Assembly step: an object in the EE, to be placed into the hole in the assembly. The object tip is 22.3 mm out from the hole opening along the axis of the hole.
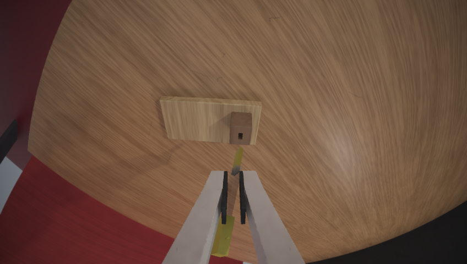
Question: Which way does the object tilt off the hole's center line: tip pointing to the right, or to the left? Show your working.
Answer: Tip at (239, 148)
50 mm back along its center line: (224, 226)
If it were straight, that would be at (236, 226)
The difference has a component of 11.6 px to the left
At about 2.08 px/mm, that's 11.6 / 2.08 = 5.6 mm
Its back end leans asin(5.6 / 50) = 6° that way, so its tip points to the right
Answer: Right
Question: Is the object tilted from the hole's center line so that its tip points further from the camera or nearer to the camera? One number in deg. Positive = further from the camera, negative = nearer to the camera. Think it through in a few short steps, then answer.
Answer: If it were straight, the object would be seen about 49° from end-on
It's seen about 51° from end-on
Its back end leans 51 - 49 = 2° further from the camera, so its tip points nearer to the camera
Answer: -2
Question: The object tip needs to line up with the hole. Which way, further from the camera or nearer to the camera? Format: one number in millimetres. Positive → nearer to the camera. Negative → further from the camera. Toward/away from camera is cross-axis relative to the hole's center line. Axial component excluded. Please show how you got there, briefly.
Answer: Tip at (239, 148), hole at (240, 136)
Gap along the axis ≈ 22.3 mm
Pushed straight in, it lands at (240, 124)
Its miss has a component of 11.5 px nearer to the camera
Scale that way ≈ 1.01 px/mm
Offset = 11.5 / 1.01 = 11.4 mm
Answer: -11.4
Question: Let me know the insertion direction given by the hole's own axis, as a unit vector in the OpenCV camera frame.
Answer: [0.05, -0.69, 0.72]
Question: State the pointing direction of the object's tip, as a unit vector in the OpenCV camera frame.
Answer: [0.16, -0.71, 0.69]
